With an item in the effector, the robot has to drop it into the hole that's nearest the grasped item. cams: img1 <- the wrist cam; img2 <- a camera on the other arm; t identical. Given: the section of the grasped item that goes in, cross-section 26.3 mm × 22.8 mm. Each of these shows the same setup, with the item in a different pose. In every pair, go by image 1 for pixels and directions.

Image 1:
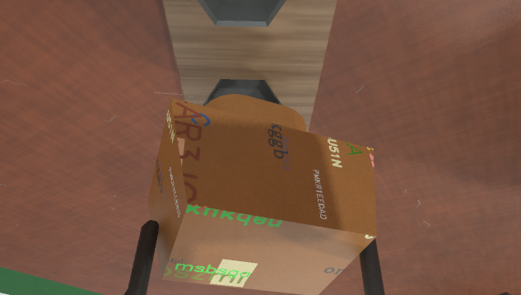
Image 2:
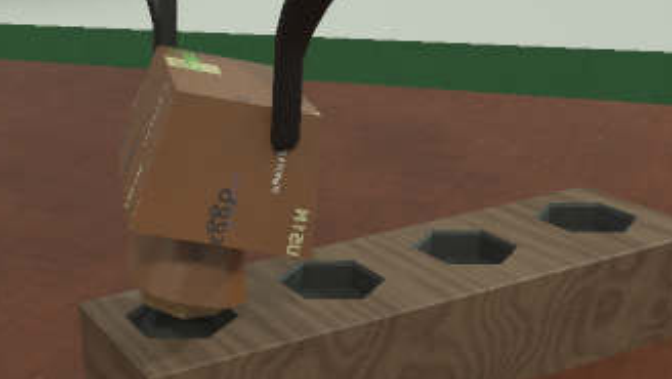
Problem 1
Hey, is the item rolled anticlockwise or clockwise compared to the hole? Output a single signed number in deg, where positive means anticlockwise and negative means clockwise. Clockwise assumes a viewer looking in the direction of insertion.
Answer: -19.7
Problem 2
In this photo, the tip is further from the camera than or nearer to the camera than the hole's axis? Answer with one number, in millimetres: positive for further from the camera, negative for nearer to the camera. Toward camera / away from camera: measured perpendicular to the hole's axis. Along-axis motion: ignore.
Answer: 1.6
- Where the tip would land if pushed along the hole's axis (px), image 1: (249,109)

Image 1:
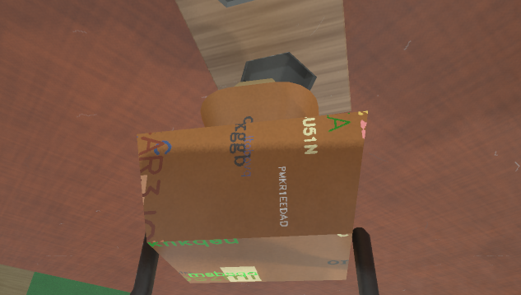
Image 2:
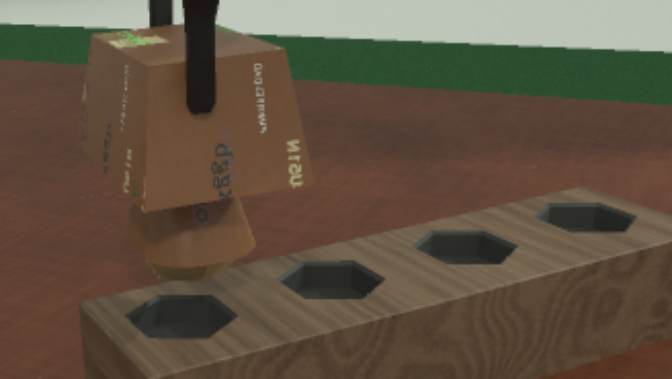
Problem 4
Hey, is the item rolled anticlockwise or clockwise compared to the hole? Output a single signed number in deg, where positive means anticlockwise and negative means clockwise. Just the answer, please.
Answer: -6.0
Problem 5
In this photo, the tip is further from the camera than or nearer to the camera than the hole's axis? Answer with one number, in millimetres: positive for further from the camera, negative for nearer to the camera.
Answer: -3.2
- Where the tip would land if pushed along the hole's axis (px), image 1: (260,78)

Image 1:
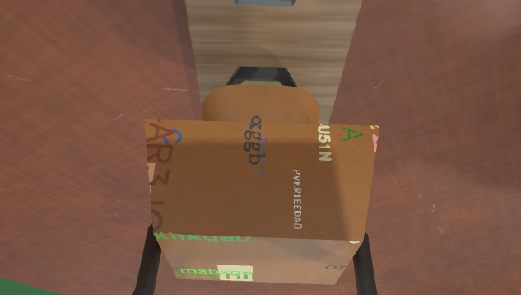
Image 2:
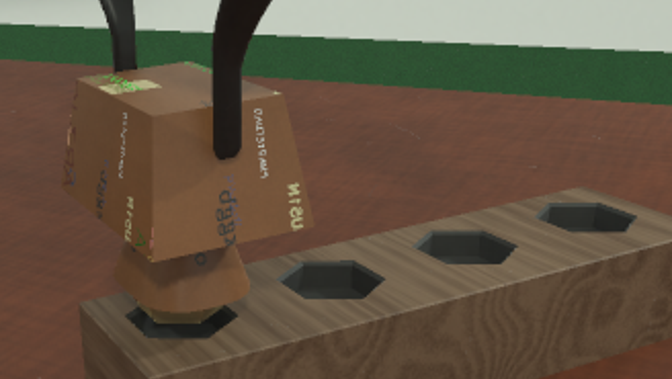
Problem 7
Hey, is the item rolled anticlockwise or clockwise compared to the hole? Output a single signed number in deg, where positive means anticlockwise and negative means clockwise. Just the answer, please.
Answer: 0.0
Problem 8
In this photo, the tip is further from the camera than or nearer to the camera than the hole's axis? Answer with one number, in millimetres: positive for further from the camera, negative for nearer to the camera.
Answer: 0.0
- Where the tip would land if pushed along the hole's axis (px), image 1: (261,97)
